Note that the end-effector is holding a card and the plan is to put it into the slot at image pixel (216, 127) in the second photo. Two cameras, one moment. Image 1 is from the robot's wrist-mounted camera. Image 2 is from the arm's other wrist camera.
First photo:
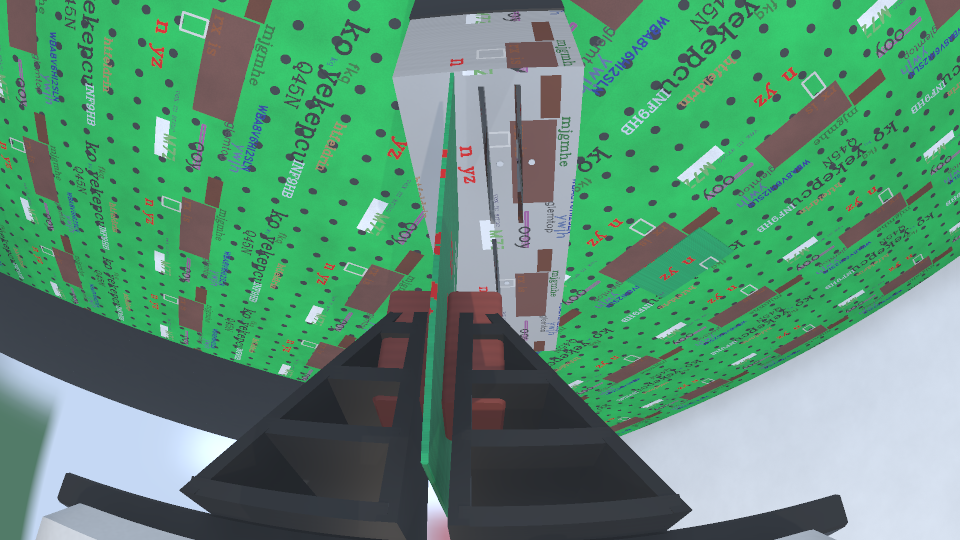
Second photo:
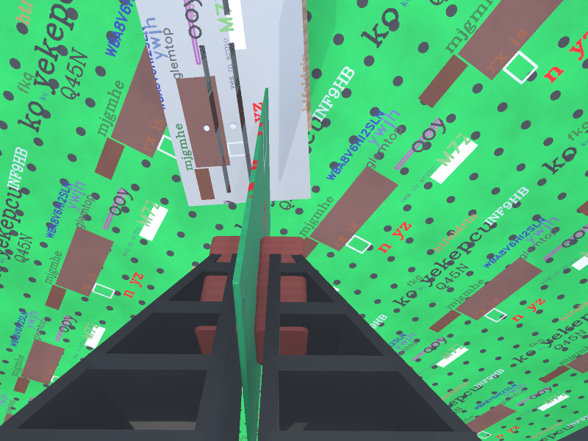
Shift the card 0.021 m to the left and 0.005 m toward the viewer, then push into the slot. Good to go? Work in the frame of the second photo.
No. Roll the card 5° anticlockwise, as seen from its back end. Then make that move, and slide it straight in.
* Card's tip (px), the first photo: (455, 159)
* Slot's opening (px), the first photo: (519, 162)
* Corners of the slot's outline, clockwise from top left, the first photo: (514, 86), (520, 86), (523, 221), (518, 221)
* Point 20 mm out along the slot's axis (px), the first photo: (523, 209)
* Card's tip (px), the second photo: (268, 165)
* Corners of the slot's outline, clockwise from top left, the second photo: (199, 47), (204, 47), (230, 191), (226, 191)
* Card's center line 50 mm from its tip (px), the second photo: (259, 259)
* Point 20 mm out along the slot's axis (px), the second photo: (207, 150)
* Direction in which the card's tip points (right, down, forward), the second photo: [0.00, -0.57, 0.82]
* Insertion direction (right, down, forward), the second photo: [0.00, -0.57, 0.82]
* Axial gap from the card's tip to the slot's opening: 0.011 m
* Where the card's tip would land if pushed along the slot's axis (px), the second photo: (269, 152)
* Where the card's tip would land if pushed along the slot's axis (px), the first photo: (456, 135)
